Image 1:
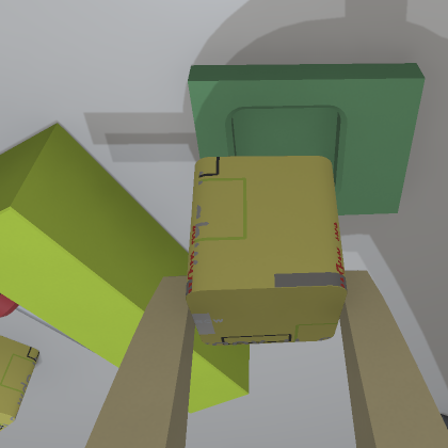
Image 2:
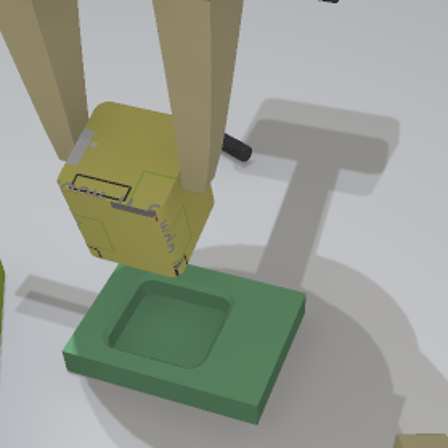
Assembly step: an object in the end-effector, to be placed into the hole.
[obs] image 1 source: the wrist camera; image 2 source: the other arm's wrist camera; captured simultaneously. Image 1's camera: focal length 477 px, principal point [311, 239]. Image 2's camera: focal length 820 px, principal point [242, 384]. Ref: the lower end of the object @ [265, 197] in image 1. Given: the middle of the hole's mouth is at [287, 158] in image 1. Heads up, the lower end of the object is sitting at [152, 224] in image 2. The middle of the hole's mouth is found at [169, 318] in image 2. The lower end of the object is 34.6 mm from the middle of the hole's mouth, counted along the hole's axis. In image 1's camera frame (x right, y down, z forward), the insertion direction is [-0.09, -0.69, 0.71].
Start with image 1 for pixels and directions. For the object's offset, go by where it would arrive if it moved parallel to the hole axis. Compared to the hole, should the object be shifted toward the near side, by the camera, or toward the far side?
Toward the far side, 10.6 mm.
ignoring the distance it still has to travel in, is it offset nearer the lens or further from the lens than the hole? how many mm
nearer the lens, 10.6 mm
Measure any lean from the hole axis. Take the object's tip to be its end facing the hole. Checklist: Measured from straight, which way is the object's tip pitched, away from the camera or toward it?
The tip is pitched 14.8° toward the camera.
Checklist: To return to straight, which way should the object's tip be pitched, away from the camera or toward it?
The tip should be pitched 14.8° away from the camera.
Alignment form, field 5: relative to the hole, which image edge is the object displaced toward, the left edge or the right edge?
Left edge
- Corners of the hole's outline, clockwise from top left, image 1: [229, 112], [342, 110], [335, 197], [238, 200]
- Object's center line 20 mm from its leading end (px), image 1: [266, 257]
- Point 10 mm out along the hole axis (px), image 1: [288, 175]
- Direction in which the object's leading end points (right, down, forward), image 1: [-0.07, -0.86, 0.51]
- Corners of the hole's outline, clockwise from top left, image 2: [144, 273], [233, 296], [197, 367], [102, 341]
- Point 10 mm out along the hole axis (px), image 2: [167, 299]
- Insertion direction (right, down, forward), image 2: [0.01, 0.62, 0.78]
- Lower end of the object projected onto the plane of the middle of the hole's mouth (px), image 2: [160, 294]
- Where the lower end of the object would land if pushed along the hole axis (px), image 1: [263, 133]
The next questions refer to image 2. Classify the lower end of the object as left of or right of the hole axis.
Left
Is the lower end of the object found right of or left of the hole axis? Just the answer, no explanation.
Left
